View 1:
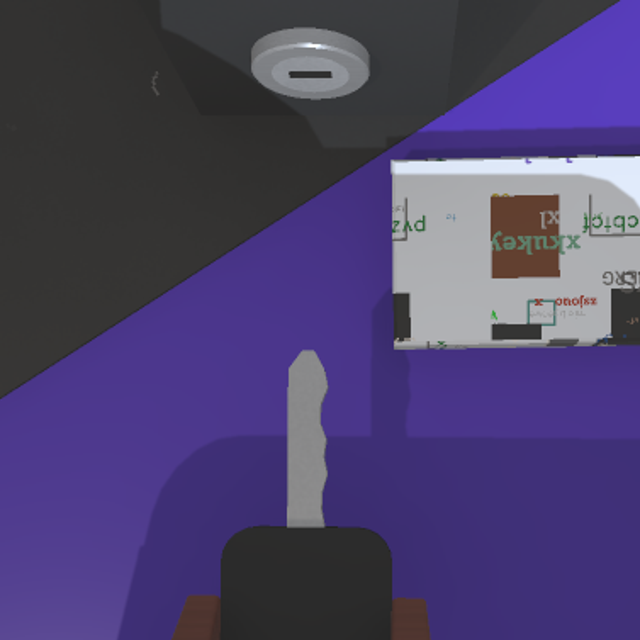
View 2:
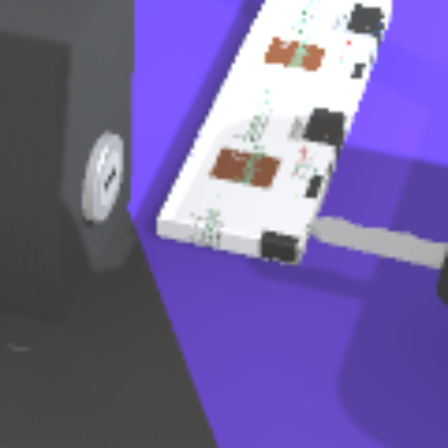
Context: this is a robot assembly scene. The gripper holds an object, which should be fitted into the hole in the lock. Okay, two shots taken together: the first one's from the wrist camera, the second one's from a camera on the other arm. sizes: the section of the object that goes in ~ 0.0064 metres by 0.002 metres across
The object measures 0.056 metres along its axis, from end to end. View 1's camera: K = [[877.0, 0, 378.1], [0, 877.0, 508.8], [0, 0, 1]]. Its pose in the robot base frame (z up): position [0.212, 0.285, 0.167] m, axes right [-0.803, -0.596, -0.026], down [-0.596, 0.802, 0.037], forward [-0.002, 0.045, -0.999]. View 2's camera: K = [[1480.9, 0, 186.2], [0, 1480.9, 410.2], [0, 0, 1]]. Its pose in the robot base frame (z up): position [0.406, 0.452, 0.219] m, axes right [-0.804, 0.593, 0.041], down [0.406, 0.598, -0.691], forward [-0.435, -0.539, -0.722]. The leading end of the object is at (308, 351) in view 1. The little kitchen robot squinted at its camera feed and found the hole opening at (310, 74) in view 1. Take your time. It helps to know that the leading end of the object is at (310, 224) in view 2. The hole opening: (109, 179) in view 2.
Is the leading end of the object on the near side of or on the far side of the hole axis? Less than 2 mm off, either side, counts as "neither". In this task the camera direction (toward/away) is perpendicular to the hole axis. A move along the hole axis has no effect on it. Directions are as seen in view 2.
neither
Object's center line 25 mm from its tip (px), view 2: (428, 252)
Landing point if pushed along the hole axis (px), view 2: (109, 178)
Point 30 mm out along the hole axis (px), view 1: (309, 263)
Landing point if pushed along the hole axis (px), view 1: (310, 74)
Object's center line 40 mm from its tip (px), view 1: (306, 596)
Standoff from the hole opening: 44 mm
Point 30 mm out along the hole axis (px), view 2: (244, 210)
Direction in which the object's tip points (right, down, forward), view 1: [0.01, -1.00, -0.04]
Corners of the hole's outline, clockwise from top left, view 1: (288, 71), (331, 71), (332, 78), (290, 78)
